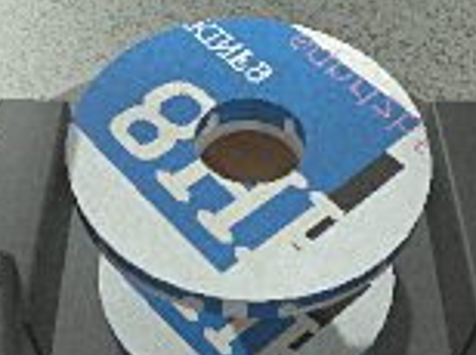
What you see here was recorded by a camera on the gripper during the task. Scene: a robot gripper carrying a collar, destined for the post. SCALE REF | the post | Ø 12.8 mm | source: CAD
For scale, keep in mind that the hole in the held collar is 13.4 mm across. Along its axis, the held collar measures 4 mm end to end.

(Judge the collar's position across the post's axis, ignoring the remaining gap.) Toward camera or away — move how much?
1 mm away from the camera.
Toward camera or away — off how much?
1 mm toward the camera.
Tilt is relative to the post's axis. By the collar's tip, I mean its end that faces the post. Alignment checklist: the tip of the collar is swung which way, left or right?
left
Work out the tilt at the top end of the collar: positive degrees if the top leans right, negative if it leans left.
+3°
